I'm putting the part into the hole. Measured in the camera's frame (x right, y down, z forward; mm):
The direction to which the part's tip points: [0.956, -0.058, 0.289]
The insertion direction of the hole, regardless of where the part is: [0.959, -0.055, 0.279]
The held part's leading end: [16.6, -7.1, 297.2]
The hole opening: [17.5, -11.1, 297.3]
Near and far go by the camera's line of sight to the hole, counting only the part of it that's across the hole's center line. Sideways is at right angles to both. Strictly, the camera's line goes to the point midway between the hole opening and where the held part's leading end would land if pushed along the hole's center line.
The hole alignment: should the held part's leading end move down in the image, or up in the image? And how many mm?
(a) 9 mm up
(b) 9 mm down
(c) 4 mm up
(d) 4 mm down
c

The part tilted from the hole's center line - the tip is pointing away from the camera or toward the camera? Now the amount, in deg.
away, 1°

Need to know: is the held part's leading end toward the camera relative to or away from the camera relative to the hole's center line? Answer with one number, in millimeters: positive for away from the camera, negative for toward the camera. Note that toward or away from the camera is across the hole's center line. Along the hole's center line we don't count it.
0
